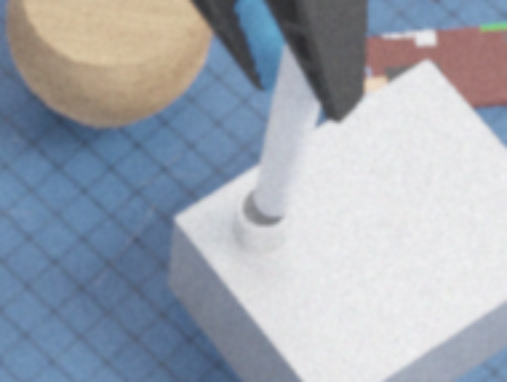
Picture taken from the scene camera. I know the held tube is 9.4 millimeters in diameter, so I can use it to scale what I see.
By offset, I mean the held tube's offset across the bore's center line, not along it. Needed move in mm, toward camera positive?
-3.4 mm

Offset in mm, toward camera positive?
3.4 mm

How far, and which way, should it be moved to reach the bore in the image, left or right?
1.9 mm left

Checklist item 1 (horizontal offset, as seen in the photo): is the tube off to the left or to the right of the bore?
Right

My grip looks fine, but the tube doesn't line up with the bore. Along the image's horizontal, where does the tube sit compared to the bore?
To the right of it.
